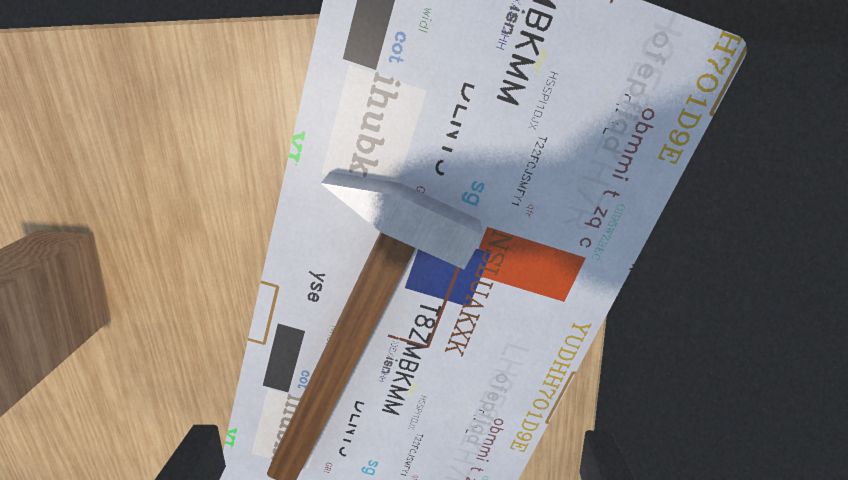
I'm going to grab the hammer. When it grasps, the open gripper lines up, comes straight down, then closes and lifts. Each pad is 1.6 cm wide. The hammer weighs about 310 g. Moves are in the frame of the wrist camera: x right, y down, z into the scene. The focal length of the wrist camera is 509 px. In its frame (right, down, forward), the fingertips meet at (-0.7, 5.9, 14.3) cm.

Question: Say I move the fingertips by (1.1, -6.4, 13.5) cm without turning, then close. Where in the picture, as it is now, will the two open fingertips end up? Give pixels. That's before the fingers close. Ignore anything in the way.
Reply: (339, 229) and (524, 230)

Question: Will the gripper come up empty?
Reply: No.

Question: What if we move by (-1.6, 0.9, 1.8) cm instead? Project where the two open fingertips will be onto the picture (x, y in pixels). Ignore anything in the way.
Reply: (194, 452) and (512, 457)
